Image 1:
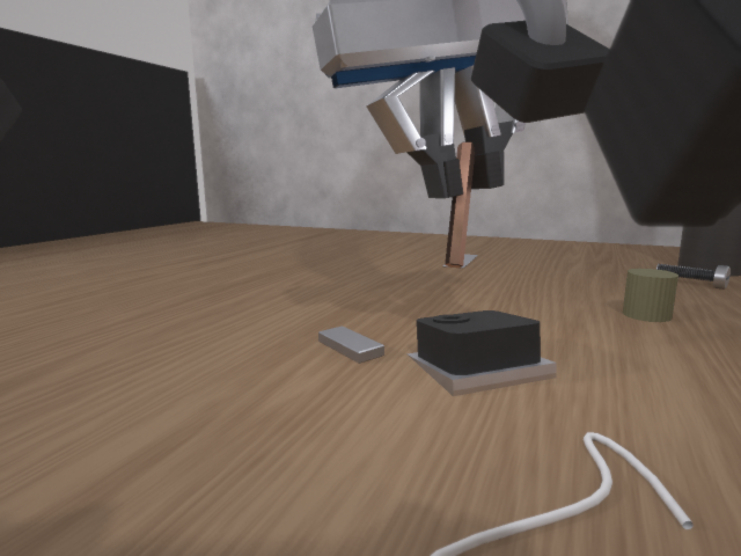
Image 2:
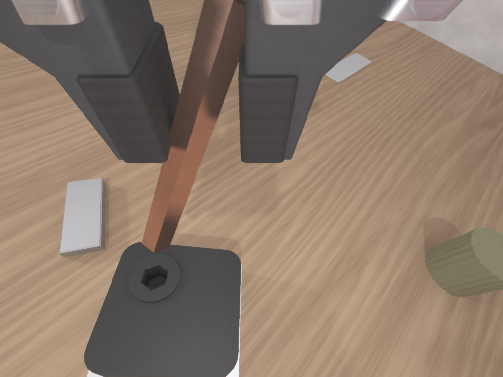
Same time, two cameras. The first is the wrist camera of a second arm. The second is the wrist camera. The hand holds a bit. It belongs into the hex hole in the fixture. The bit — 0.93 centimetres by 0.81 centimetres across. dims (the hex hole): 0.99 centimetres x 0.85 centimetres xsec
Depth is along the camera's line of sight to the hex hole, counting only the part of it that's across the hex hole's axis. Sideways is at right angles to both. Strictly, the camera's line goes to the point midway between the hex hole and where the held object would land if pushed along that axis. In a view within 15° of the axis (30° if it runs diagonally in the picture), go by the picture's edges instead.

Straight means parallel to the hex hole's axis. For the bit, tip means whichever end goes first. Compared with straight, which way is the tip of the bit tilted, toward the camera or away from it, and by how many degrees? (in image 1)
Toward the camera, 15°

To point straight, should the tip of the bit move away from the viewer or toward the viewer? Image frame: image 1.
away

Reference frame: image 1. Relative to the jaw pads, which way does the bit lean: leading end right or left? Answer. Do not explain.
Left

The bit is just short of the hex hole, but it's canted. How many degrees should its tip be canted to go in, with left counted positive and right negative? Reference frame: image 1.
-8°

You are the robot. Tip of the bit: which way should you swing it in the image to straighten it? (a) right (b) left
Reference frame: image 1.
a

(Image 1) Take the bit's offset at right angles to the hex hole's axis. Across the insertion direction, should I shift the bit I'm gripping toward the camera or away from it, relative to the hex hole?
I should shift it toward the camera.

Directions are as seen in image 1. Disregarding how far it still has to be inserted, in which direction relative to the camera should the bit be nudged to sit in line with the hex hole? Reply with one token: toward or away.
toward

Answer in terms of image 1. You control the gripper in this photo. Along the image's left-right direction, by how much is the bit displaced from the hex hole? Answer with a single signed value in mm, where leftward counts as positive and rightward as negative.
-2 mm

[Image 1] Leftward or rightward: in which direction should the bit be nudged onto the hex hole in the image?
Leftward
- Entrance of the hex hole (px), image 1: (451, 317)
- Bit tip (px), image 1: (453, 266)
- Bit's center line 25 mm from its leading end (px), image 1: (458, 219)
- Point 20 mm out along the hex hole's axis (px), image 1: (449, 278)
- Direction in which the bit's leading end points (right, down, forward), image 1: [-0.13, 0.98, -0.13]
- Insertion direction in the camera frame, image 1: [0.05, 0.99, 0.09]
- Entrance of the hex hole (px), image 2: (155, 276)
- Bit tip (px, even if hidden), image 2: (156, 241)
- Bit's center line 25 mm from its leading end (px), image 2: (175, 182)
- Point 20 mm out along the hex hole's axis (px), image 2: (148, 251)
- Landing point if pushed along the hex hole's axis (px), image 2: (163, 274)
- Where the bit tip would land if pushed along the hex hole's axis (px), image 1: (455, 316)
